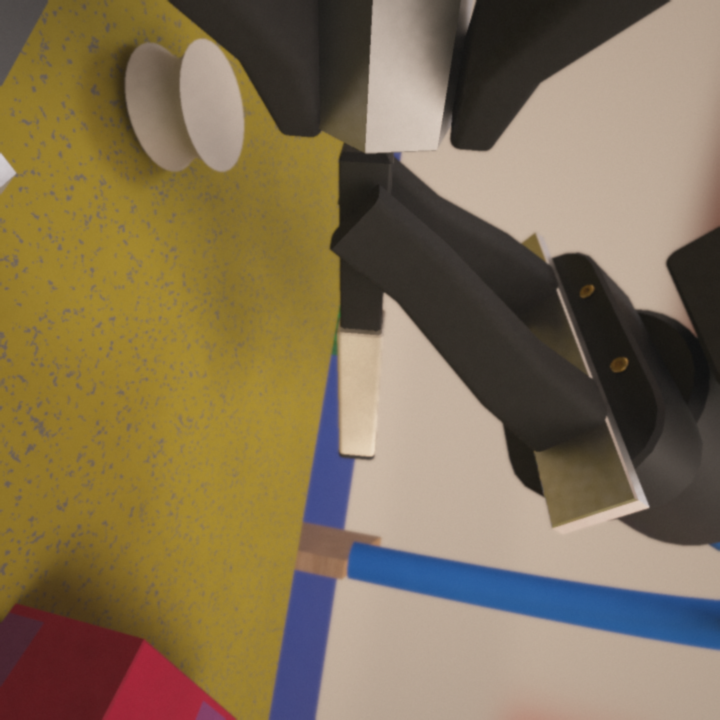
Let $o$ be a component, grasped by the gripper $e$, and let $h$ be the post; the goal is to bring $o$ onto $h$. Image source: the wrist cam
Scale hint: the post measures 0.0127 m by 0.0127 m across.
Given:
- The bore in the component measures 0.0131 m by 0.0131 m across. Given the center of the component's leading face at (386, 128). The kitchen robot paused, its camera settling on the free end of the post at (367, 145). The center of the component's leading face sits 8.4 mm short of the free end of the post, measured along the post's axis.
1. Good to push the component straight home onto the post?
Not yet. Turn the component 13° counterclockwise, as seen from its back end. Shift the component 4 mm left and 14 mm farther from the camera. Then slide it straight on.
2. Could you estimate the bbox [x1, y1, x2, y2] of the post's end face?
[342, 135, 390, 155]
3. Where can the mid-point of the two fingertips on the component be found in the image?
(389, 97)
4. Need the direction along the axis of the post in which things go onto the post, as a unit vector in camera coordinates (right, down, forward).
[-0.02, 0.71, 0.71]
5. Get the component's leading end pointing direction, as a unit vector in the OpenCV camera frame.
[-0.04, 0.69, 0.72]
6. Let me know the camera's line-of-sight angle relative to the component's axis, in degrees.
71°
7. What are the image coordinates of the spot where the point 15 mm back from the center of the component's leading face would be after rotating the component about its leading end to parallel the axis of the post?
(391, 41)
